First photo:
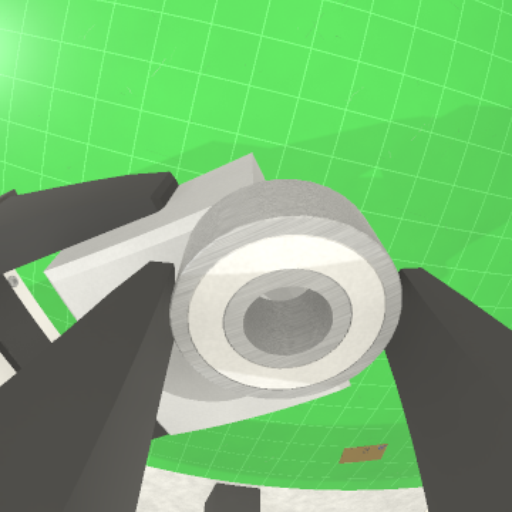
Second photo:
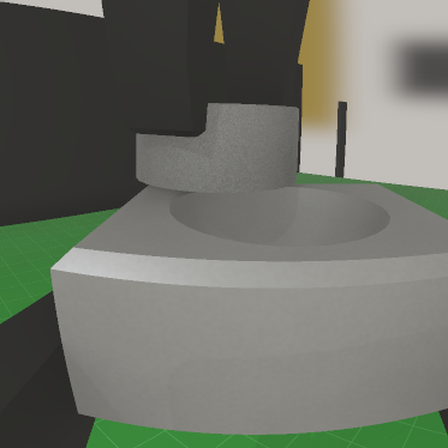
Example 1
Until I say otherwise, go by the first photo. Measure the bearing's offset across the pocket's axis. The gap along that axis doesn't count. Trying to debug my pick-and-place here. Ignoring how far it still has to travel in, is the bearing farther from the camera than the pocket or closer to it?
Closer
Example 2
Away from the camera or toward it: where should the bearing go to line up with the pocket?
Away from it
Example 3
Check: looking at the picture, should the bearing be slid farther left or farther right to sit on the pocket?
Farther left
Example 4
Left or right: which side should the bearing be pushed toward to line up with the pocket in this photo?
left
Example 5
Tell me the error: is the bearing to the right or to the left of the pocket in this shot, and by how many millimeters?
To the right, 16.5 millimeters
